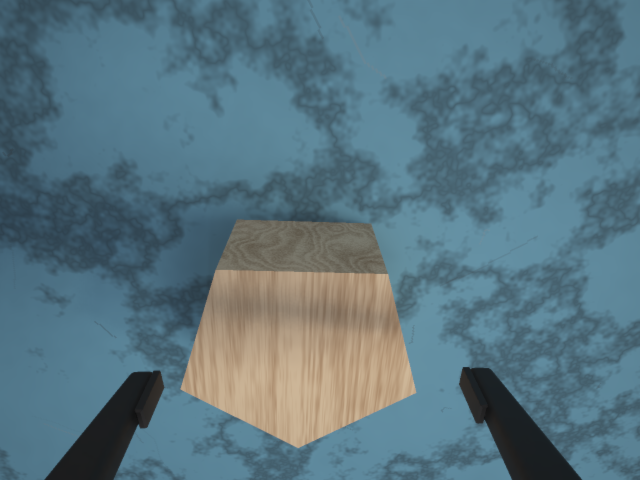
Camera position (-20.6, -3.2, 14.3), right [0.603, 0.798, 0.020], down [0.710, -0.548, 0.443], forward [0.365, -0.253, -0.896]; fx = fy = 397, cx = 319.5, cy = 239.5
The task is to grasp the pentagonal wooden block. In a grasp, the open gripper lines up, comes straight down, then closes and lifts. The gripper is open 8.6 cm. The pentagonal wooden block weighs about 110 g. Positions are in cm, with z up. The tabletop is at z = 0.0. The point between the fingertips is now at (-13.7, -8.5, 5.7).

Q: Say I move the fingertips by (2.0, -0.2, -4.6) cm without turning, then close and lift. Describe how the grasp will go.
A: A finger hits the pentagonal wooden block on the way in.

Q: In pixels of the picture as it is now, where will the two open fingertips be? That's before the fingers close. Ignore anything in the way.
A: (233, 324) and (441, 322)

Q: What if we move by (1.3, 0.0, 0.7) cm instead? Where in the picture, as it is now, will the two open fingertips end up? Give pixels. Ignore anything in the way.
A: (188, 422) and (489, 418)

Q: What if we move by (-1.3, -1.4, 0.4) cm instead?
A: (84, 386) and (396, 382)

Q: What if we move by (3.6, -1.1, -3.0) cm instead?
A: (235, 387) and (452, 385)

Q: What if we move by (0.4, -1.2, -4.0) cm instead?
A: (184, 320) and (404, 318)

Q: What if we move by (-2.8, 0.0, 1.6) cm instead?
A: (44, 359) and (425, 355)

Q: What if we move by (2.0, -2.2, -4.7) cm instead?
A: (199, 346) and (400, 344)

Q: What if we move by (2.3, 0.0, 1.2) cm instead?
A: (210, 460) and (513, 455)
